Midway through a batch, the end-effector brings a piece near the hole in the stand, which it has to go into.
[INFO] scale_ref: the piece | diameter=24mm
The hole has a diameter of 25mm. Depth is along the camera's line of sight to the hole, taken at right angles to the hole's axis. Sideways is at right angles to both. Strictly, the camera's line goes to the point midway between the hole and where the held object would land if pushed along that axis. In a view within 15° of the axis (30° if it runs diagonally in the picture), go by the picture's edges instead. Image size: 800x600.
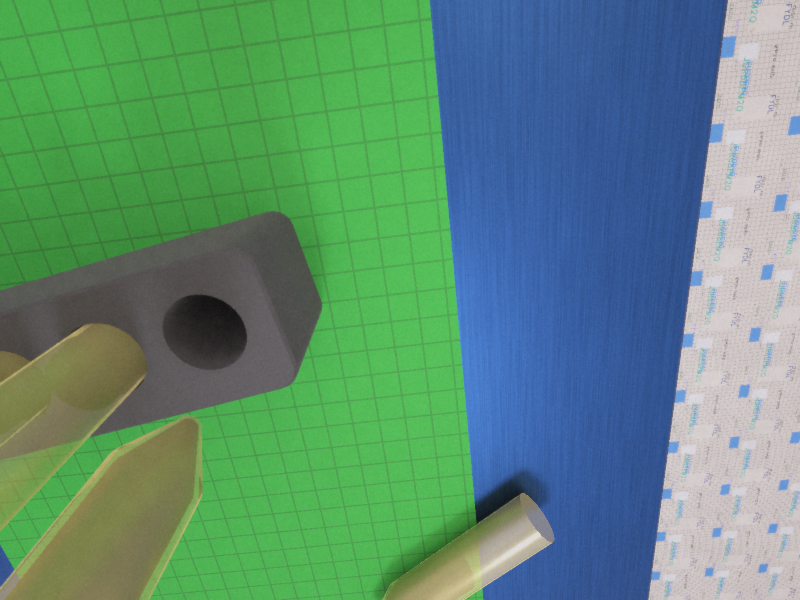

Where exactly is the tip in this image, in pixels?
[190, 423]
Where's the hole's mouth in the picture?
[205, 333]
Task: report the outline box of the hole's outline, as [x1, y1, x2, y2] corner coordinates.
[162, 294, 247, 369]
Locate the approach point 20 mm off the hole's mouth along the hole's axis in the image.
[176, 366]
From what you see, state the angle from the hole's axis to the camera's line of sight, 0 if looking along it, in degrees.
33°
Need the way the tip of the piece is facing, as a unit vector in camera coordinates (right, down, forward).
[0.03, -0.42, 0.91]
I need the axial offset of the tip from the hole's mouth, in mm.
17.3 mm
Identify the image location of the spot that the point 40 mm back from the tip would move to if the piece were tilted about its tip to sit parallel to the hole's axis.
[113, 542]
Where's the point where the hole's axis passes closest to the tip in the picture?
[180, 361]
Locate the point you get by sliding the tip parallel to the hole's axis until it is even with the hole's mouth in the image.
[212, 390]
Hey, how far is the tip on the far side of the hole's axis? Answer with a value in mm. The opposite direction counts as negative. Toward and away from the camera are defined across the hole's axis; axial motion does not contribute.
+15.9
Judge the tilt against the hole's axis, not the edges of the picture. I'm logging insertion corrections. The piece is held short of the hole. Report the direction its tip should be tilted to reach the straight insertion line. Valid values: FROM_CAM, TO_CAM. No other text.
FROM_CAM
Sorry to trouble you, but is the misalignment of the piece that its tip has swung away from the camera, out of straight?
No
